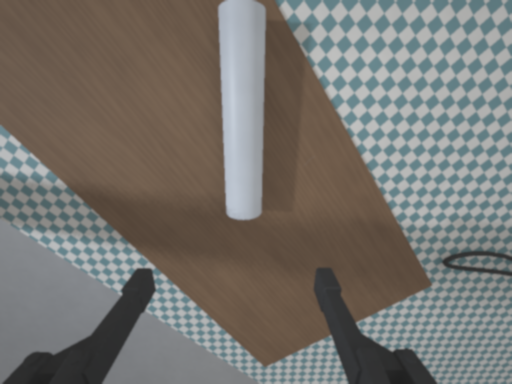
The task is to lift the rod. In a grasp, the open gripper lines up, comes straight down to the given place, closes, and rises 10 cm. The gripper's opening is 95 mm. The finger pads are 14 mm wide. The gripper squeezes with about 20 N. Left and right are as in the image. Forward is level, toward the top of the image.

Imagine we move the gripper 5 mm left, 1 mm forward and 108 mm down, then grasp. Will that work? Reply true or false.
true

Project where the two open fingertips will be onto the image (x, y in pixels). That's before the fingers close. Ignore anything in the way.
(192, 204) and (282, 205)

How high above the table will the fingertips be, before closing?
15 mm
